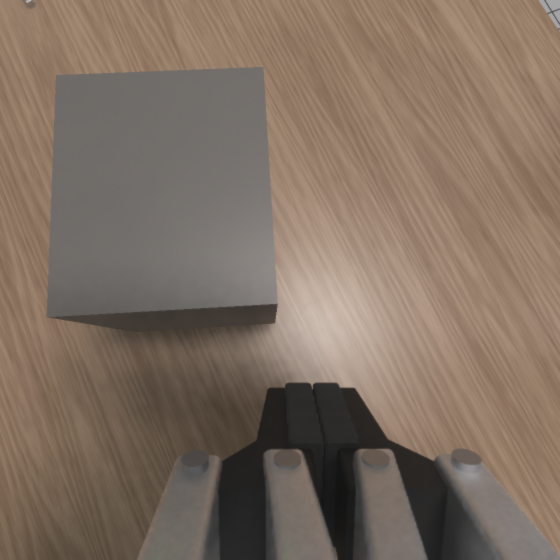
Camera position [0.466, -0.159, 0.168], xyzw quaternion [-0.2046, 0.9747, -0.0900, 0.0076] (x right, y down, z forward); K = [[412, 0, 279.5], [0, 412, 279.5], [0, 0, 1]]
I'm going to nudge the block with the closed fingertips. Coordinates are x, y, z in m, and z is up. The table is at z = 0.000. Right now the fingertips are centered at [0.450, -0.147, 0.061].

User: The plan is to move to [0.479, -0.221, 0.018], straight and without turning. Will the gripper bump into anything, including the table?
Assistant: Yes

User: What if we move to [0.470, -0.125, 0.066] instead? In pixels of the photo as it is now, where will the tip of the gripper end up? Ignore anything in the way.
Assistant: [195, 484]

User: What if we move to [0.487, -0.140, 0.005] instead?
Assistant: [201, 377]

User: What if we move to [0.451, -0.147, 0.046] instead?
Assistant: [302, 415]

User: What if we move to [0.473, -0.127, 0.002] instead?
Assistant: [221, 425]

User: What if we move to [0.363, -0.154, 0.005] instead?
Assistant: [519, 478]

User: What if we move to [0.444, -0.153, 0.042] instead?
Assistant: [330, 403]

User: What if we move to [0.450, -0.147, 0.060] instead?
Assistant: [310, 424]

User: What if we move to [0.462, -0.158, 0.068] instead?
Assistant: [283, 363]
